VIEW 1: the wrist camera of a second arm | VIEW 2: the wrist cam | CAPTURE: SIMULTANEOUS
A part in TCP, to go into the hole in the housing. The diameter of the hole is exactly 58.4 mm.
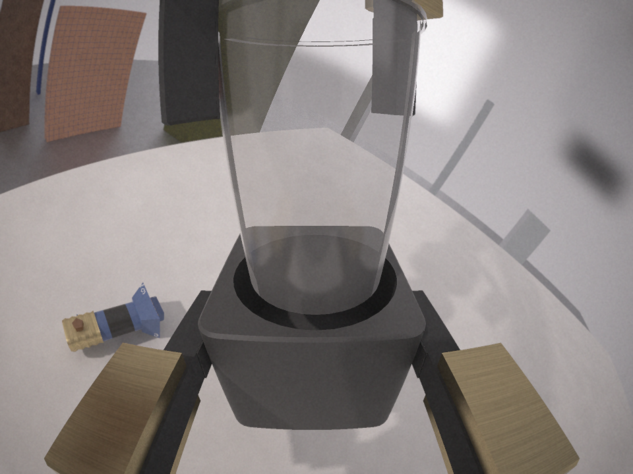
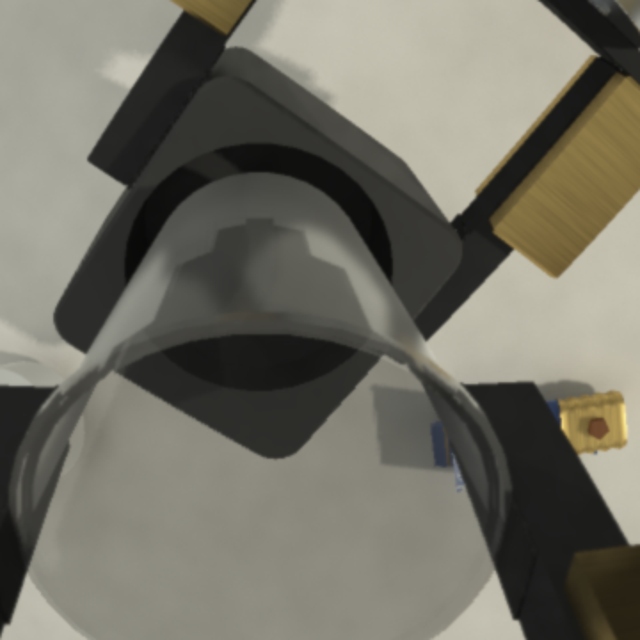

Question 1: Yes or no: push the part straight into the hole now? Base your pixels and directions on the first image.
Yes. It's lined up and straight, so push it straight in.

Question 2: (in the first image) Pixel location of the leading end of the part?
[315, 270]

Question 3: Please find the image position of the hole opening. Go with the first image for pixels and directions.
[315, 271]

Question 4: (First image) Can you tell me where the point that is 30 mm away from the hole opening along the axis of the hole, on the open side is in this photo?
[315, 190]

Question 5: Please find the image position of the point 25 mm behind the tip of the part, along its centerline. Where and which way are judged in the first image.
[315, 204]

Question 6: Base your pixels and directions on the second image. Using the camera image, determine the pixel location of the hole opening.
[258, 275]

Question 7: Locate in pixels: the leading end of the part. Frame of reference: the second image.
[258, 275]

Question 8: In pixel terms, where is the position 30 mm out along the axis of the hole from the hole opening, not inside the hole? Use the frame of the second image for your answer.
[259, 341]

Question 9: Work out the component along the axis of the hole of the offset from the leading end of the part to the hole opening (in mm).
0.2

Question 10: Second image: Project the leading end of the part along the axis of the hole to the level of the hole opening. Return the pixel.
[258, 275]

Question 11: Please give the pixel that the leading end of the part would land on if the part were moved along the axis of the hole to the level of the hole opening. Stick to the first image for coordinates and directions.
[315, 271]

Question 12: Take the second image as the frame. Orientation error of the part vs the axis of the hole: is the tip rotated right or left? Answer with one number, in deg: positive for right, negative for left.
0
